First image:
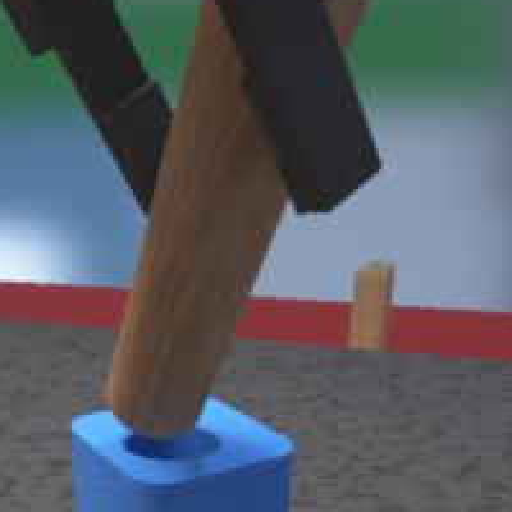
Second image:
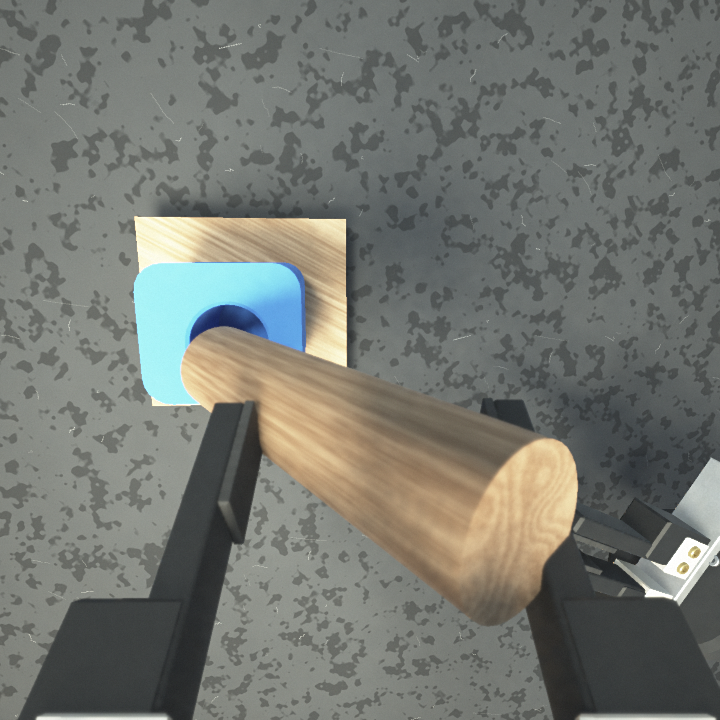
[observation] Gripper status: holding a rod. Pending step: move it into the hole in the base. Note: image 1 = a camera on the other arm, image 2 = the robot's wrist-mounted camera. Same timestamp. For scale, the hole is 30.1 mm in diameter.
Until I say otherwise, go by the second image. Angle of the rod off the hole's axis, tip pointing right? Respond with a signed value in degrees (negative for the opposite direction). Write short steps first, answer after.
Tip at [222, 367]
50 mm back along its center line: [291, 404]
If it were straight, that would be at [184, 412]
The difference has a component of 101.9 px right
At about 3.9 px/mm, that's 101.9 / 3.9 = 26.1 mm
Its back end leans asin(26.1 / 50) = 31° that way, so its tip points left
Answer: -31

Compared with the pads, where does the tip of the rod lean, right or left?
left

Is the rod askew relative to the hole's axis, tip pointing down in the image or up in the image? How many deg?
1° up

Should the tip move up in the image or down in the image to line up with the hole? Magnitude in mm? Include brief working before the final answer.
Tip at [222, 367], hole at [228, 344]
Gap along the axis ≈ 13.8 mm
Pushed straight in, it lands at [229, 359]
Its miss has a component of 15.1 px down in the image
Scale that way ≈ 2.56 px/mm
Offset = 15.1 / 2.56 = 5.9 mm
Answer: 5.9 mm up

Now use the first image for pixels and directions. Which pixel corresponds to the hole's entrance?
[172, 438]

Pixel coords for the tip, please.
[154, 399]

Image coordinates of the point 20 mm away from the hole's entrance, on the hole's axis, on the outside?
[171, 376]

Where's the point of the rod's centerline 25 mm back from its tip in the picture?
[173, 340]

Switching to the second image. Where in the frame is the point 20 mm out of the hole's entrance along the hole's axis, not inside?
[218, 354]

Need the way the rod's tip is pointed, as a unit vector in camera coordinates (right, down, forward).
[-0.60, -0.19, 0.78]

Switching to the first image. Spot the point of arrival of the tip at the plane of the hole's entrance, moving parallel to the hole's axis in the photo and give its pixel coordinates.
[155, 442]

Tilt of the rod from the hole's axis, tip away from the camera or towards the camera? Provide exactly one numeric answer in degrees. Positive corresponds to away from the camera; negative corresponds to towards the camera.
29
